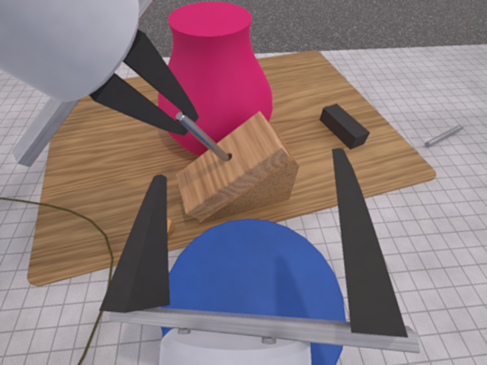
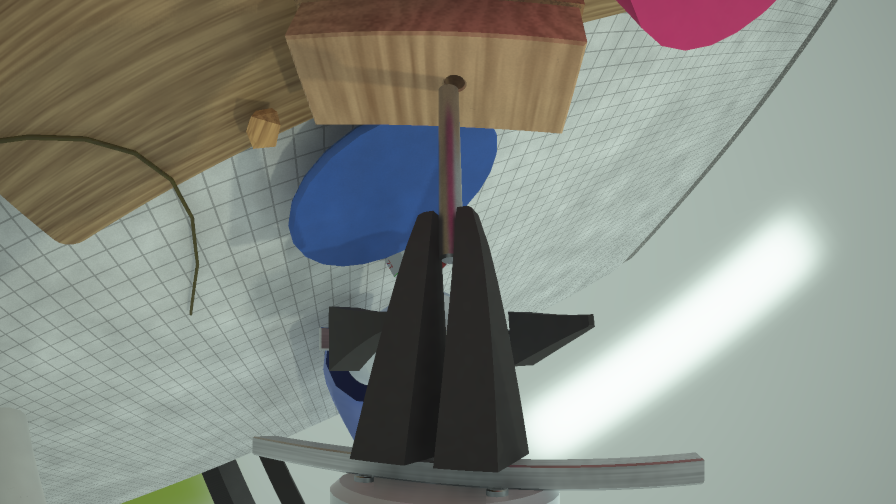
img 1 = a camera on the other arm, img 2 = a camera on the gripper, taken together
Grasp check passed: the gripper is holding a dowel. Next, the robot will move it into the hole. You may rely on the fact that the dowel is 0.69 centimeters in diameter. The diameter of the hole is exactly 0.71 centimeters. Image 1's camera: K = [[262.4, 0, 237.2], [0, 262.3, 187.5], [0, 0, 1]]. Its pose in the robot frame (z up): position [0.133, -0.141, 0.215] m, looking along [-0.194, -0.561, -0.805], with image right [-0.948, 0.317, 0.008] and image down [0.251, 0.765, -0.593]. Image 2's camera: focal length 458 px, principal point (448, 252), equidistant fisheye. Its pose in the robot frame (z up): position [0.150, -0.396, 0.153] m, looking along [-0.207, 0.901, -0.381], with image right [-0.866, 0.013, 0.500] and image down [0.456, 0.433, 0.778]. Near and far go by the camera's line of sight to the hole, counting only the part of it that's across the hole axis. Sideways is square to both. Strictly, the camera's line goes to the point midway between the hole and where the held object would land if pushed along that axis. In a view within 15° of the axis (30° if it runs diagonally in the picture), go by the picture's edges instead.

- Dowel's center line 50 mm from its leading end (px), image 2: (450, 221)
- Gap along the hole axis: 1.8 mm
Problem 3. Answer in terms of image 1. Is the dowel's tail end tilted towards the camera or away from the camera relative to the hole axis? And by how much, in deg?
Towards, 5 degrees
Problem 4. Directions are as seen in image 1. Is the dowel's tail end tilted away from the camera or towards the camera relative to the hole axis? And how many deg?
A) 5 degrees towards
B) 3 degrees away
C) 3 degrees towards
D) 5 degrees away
A
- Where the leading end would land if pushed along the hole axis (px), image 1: (226, 159)
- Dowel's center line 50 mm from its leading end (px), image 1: (190, 125)
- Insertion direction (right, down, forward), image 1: [0.52, 0.35, 0.78]
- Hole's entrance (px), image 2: (454, 83)
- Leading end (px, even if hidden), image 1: (225, 158)
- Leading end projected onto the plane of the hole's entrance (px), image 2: (448, 85)
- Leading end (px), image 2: (448, 89)
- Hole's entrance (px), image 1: (228, 156)
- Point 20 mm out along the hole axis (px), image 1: (213, 145)
